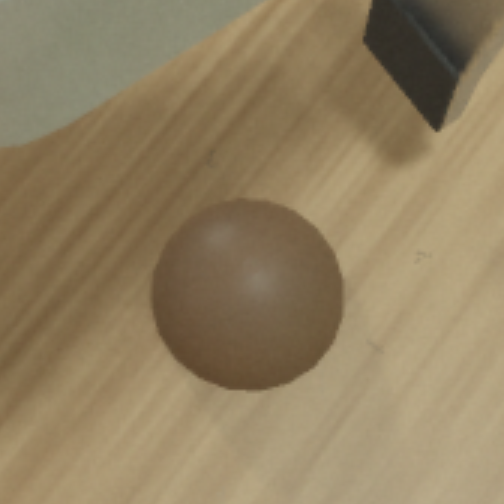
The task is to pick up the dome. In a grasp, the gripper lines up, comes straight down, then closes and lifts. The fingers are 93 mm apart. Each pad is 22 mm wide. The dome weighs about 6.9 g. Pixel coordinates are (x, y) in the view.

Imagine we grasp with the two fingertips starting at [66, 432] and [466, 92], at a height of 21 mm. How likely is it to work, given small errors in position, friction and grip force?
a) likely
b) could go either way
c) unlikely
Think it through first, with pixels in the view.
Way in: clear.
Between the pads: nothing. They close 3 mm short of it.
Answer: c
